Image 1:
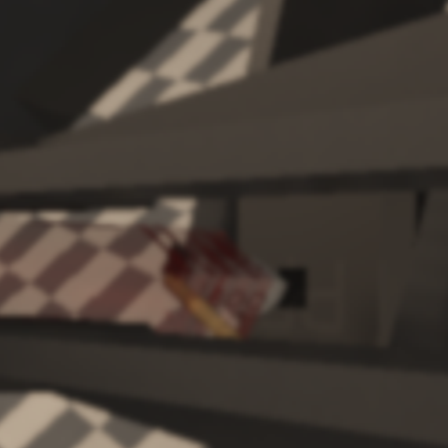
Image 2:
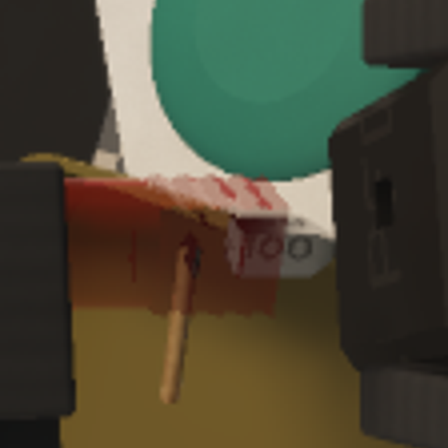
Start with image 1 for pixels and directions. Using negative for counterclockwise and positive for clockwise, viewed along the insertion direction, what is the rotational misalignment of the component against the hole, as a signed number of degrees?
+31°
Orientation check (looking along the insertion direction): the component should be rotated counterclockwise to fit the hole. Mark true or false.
True
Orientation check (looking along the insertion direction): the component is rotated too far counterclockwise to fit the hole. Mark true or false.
False
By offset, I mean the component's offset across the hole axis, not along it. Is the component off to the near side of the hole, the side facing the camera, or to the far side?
near
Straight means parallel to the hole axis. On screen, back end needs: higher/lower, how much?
Lower, 2°
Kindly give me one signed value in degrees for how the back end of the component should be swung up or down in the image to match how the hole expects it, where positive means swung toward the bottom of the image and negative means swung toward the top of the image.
+2°
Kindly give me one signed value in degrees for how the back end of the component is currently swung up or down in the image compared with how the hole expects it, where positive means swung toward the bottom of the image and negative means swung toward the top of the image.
-2°
